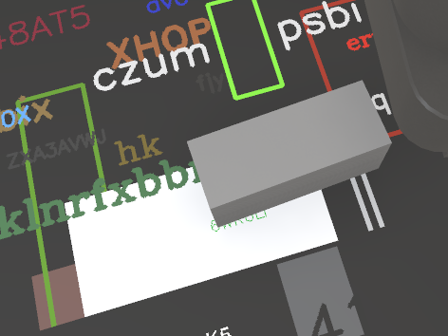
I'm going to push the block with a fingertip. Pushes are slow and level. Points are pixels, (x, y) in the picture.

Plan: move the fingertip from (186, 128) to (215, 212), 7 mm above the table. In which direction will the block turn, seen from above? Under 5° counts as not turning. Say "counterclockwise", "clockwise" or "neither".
counterclockwise
